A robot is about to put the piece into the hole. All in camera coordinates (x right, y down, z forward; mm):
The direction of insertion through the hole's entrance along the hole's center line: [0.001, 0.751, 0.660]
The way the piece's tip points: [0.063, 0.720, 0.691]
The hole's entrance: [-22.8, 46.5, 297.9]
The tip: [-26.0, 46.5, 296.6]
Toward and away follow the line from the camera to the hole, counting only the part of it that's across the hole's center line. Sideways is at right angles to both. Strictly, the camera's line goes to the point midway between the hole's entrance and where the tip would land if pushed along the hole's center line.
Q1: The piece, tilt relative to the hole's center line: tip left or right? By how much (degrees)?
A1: Right, 4°
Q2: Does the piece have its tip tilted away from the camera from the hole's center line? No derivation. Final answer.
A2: Yes
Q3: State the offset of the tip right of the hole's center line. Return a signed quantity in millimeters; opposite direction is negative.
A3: -3.4
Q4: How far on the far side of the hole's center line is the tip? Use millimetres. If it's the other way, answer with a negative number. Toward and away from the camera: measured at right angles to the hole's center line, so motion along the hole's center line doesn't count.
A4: -0.5
